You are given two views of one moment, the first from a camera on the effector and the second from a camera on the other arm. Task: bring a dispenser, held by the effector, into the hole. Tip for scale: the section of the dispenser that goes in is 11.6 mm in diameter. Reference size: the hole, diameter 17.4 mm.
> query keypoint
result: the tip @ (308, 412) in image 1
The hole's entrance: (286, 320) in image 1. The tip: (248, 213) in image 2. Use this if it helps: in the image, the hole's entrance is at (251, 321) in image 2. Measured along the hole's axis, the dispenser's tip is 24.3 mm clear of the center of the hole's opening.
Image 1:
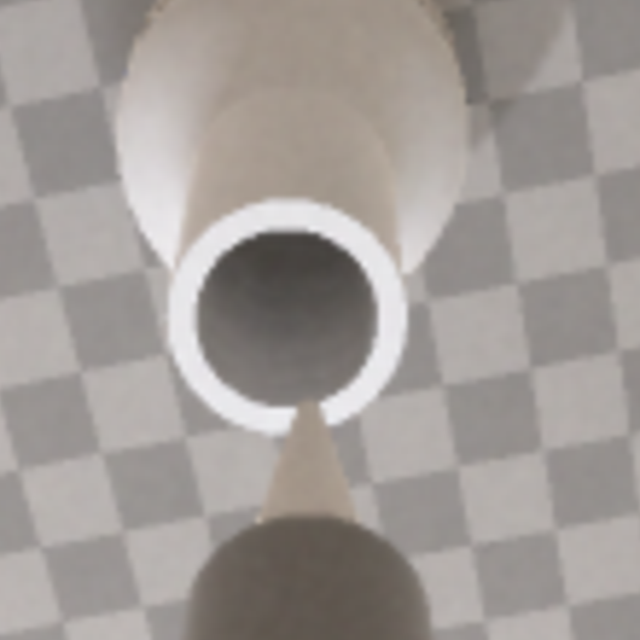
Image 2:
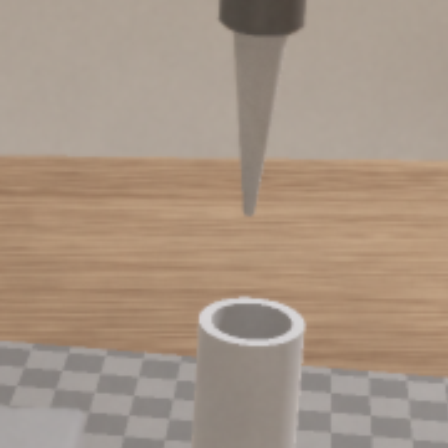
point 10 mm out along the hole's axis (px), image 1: (285, 356)
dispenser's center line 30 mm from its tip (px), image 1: (307, 559)
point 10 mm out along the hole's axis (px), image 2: (254, 278)
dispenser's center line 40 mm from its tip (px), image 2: (260, 29)
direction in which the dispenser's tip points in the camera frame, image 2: [-0.06, 0.96, 0.28]
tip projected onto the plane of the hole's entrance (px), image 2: (241, 319)
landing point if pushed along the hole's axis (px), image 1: (309, 318)
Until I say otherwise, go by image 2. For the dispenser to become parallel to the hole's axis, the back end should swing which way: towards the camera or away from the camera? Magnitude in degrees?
0°
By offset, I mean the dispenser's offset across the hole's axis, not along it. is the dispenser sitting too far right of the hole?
no
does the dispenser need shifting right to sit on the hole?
yes
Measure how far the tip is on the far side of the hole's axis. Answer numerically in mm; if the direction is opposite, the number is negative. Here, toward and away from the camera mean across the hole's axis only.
0.3
